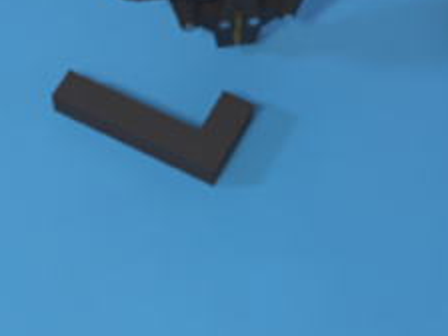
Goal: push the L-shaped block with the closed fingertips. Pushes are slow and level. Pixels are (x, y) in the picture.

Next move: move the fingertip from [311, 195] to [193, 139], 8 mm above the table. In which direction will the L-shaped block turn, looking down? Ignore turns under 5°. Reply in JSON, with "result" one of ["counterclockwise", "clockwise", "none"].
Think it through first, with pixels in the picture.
In the picture, it goes mostly left.
The center of mass is at [159, 126].
The push's line passes through the center of mass.
Pushing left, through the center of mass, slides it with almost no turn.
Answer: {"result": "none"}
